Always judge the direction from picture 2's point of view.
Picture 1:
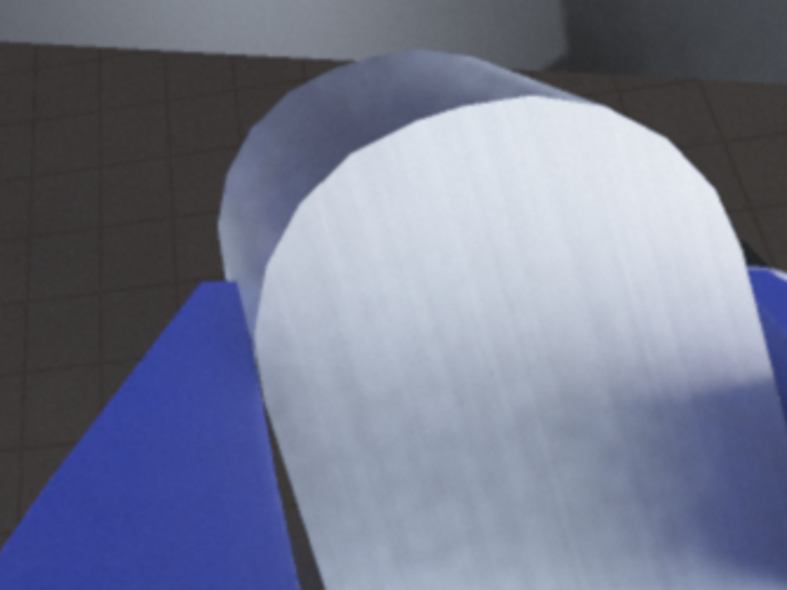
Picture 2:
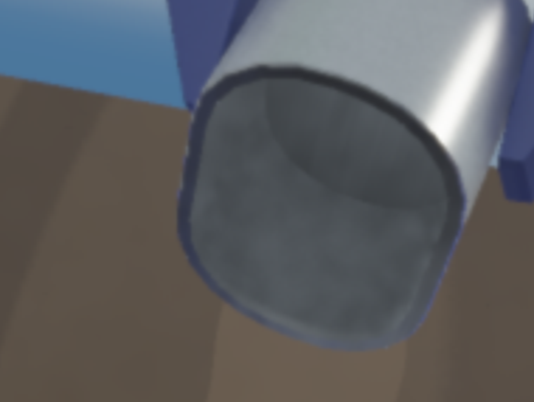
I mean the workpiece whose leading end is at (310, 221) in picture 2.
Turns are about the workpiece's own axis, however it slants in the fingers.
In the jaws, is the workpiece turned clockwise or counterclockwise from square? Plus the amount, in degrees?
clockwise, 17 deg
